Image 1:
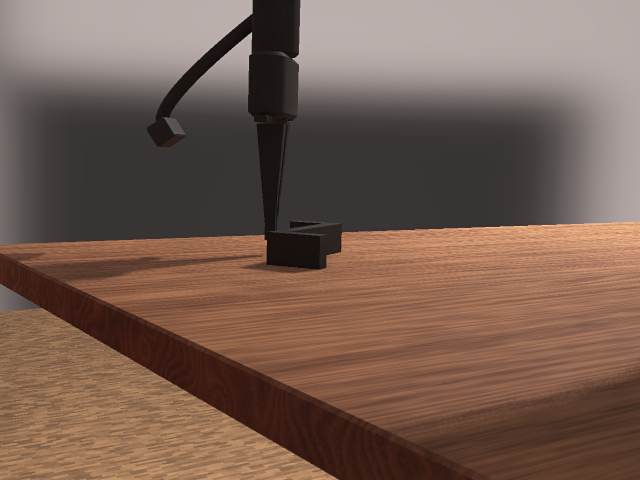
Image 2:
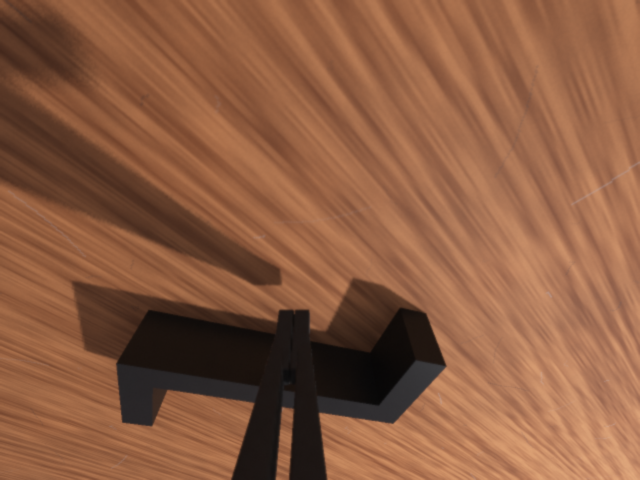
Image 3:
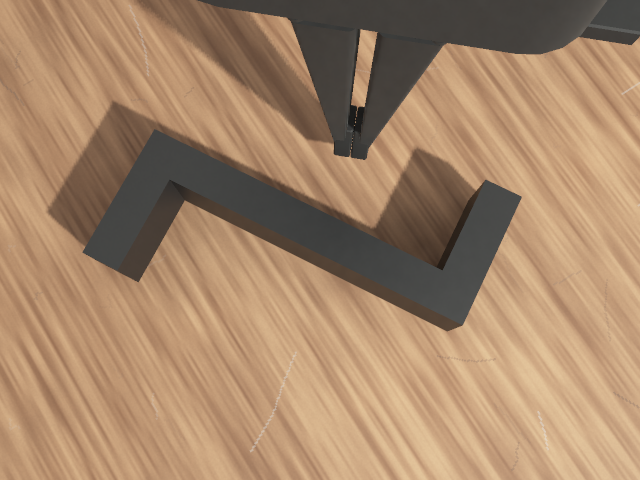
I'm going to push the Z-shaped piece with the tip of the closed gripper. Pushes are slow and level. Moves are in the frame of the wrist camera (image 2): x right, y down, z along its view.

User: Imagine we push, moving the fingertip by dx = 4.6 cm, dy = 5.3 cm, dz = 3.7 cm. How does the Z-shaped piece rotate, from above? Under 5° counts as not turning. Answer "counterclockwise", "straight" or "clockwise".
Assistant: clockwise

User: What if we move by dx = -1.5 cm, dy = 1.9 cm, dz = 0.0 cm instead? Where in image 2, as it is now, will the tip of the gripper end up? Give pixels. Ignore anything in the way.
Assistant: (261, 357)
